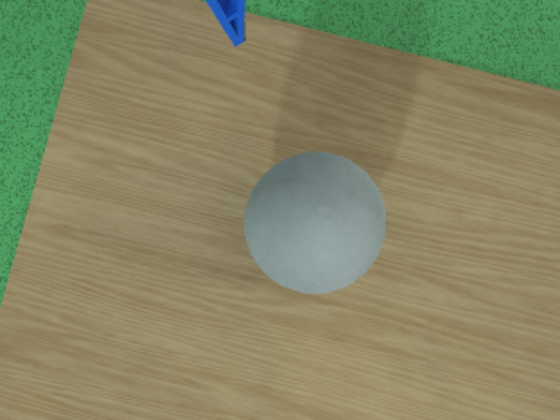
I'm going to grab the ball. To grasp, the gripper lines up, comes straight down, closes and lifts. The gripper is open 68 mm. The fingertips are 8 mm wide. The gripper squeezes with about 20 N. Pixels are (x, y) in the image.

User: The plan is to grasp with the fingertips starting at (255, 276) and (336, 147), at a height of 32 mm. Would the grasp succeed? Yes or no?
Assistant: Yes
